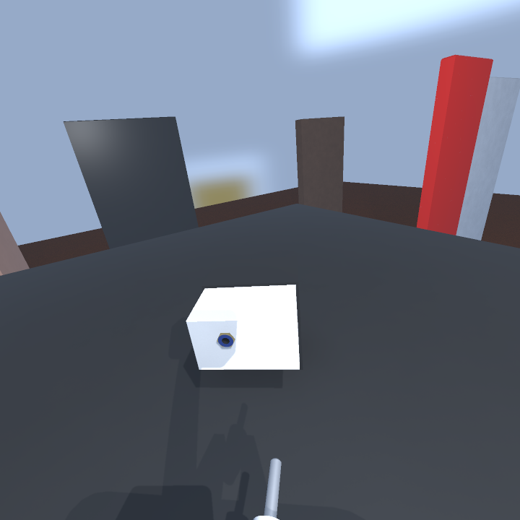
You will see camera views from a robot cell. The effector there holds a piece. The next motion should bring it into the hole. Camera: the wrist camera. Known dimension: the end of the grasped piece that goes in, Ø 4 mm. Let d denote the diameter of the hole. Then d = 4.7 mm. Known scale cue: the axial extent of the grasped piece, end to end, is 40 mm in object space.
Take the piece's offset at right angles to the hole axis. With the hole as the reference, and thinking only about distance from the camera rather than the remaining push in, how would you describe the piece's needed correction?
Further from the camera

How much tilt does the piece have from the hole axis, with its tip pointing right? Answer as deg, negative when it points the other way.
4

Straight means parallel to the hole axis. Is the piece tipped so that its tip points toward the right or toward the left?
Its tip points toward the right.
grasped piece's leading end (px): (276, 460)
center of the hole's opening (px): (225, 340)
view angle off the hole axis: 43 deg
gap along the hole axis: 62.3 mm
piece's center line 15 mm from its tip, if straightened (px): (273, 512)
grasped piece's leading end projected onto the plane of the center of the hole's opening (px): (281, 343)
